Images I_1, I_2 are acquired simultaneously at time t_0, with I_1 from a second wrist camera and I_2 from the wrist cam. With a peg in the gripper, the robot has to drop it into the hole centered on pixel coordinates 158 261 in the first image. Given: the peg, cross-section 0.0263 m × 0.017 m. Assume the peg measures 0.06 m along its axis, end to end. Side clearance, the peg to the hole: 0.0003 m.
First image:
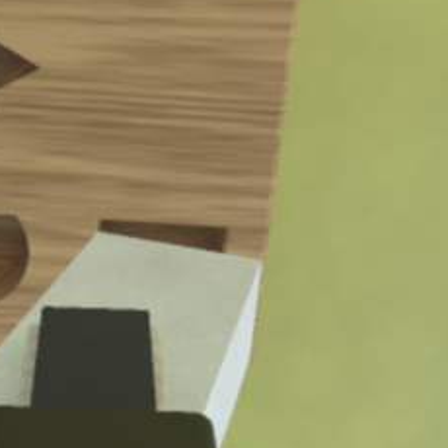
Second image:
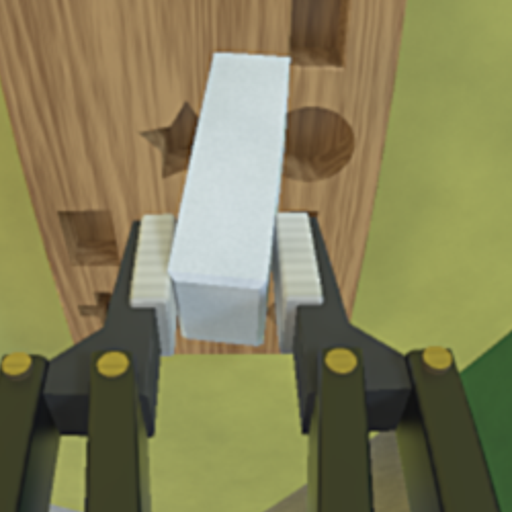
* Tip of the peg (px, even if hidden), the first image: [175, 291]
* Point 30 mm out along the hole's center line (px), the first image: [157, 343]
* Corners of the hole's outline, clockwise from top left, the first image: [97, 221], [225, 228], [217, 299], [95, 291]
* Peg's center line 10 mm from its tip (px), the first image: [160, 318]
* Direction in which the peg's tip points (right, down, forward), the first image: [0.30, -0.30, 0.91]
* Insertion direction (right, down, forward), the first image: [0.07, -0.43, 0.90]
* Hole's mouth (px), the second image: [319, 29]
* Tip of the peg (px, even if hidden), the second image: [252, 93]
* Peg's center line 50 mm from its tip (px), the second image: [226, 268]
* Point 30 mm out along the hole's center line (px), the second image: [331, 72]
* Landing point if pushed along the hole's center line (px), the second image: [249, 23]
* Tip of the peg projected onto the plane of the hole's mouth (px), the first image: [173, 170]

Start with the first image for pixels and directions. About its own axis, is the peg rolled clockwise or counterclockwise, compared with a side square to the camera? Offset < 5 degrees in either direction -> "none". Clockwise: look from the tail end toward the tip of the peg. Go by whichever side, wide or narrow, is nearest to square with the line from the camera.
Counterclockwise

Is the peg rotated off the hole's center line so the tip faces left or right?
Right

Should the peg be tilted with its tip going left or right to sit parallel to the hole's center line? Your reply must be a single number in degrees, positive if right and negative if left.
-13.6

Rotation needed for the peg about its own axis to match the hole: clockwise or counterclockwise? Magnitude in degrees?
Counterclockwise, 0.1 degrees

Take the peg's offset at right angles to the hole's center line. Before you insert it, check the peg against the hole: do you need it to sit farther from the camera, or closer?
Farther

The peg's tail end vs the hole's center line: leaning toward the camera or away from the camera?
Toward

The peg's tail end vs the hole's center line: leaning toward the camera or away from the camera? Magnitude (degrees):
Toward, 7.7 degrees

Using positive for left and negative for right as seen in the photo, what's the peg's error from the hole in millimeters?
-3.0 mm
